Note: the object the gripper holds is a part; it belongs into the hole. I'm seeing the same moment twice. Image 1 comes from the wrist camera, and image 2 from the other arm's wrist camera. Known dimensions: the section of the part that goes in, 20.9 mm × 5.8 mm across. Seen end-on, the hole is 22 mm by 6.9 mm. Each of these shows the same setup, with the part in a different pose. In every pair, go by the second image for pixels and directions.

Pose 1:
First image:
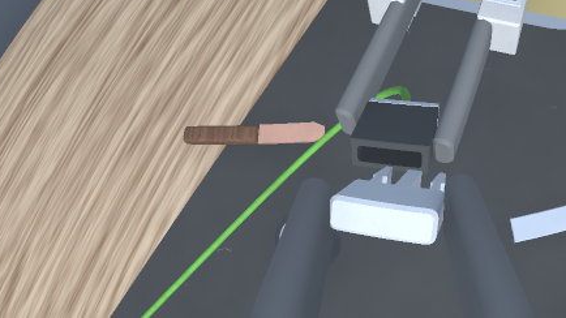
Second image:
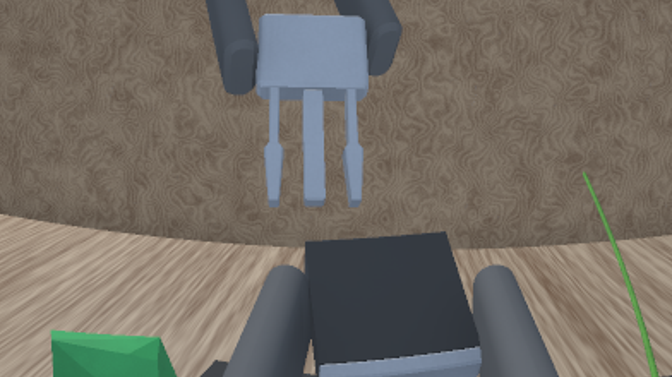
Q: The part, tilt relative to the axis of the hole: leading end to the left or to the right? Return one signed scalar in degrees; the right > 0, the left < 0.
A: -6.2
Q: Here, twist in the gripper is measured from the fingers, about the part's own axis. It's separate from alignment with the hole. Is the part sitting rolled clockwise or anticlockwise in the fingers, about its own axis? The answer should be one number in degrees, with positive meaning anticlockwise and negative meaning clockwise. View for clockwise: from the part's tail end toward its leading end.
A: -6.8
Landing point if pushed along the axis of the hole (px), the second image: (320, 251)
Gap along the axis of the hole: 12.5 mm

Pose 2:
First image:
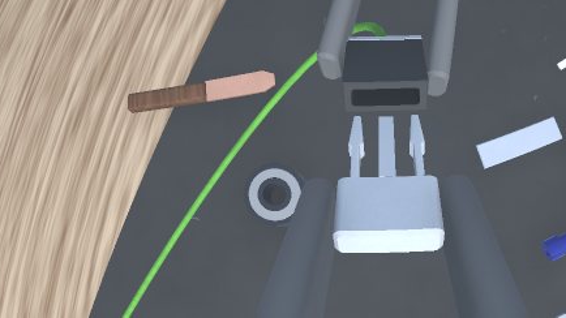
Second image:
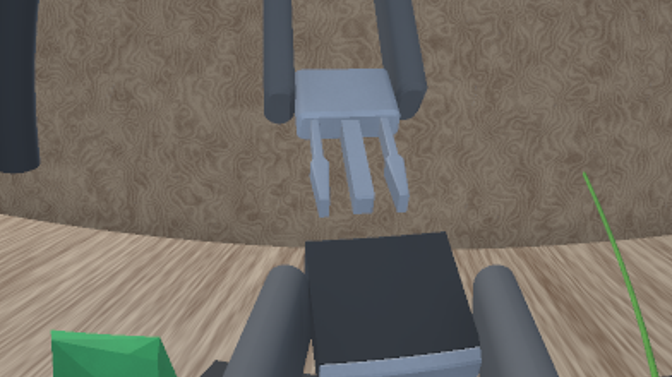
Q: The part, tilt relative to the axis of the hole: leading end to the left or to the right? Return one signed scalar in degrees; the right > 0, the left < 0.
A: 0.0
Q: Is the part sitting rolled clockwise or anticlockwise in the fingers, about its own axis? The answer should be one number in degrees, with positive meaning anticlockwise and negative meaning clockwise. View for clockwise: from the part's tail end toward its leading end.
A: 0.0
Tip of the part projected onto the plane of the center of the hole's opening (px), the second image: (373, 254)
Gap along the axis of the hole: 12.7 mm

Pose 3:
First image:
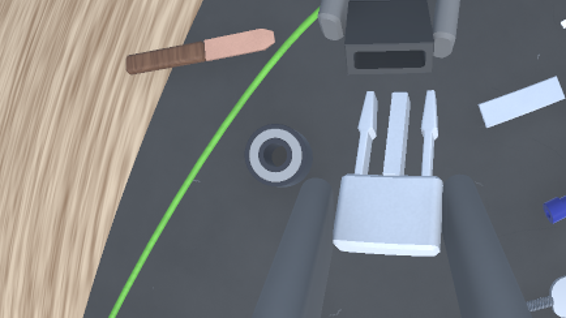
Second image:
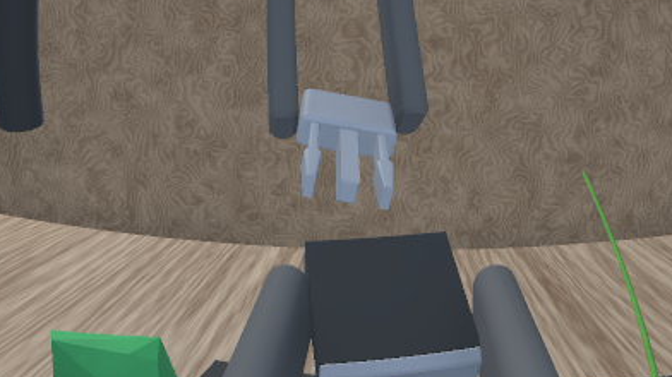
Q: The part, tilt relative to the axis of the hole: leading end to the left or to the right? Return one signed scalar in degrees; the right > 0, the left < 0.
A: -4.1
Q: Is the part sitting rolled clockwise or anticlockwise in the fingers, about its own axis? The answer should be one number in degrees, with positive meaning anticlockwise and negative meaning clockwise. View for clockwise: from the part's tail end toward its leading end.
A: 9.7
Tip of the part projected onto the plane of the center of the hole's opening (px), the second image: (359, 254)
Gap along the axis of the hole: 16.8 mm

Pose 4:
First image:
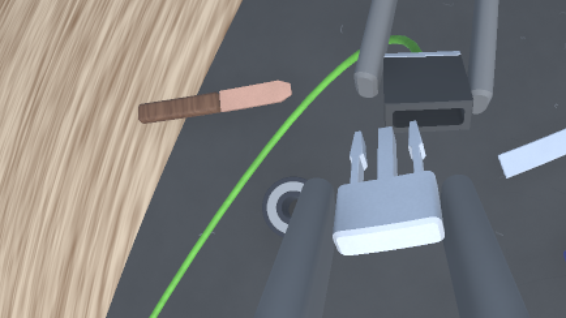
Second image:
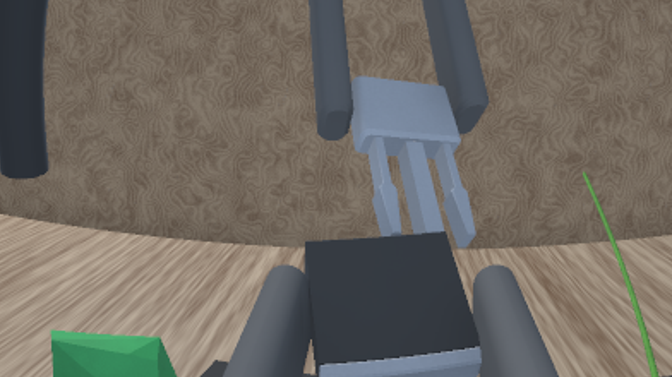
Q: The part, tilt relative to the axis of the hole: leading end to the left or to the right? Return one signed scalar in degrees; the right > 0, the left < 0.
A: -2.2
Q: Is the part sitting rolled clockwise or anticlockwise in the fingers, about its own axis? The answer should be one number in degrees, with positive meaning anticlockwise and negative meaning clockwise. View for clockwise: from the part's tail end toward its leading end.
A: 11.5
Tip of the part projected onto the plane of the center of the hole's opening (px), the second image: (435, 255)
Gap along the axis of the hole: 4.0 mm

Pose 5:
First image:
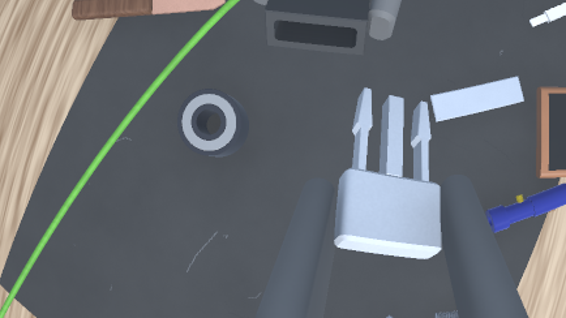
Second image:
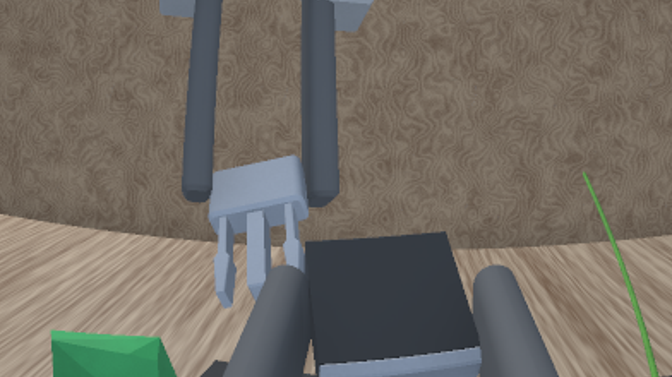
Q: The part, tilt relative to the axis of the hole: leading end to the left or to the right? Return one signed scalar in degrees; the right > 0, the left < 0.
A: 0.2
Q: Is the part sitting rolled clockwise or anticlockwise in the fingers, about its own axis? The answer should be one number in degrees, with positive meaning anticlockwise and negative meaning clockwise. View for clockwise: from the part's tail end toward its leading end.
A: -21.1
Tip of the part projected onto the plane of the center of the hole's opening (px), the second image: (261, 308)
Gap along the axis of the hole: 4.0 mm
